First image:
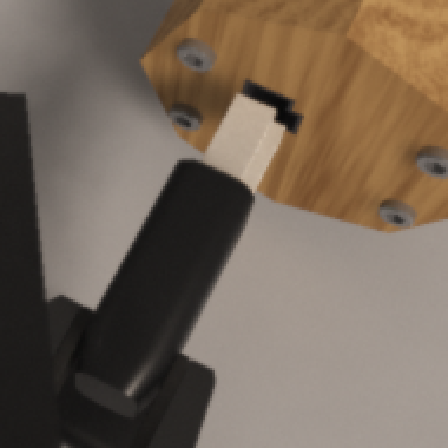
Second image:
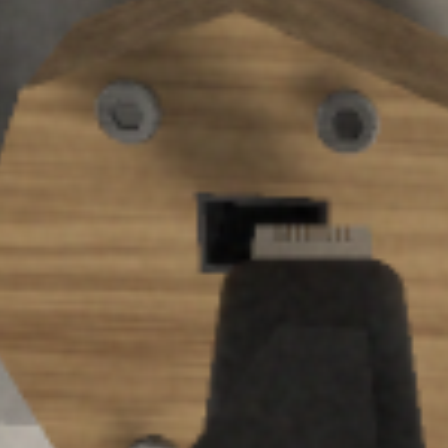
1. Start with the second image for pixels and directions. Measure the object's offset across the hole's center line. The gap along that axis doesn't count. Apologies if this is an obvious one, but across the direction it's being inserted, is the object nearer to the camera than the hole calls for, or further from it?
nearer

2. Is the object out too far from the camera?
No

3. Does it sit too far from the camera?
No.

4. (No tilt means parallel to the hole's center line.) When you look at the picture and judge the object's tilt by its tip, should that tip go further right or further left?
The tip should go further right.

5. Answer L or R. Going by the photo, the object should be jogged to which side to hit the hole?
L

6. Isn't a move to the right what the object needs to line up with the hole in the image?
No
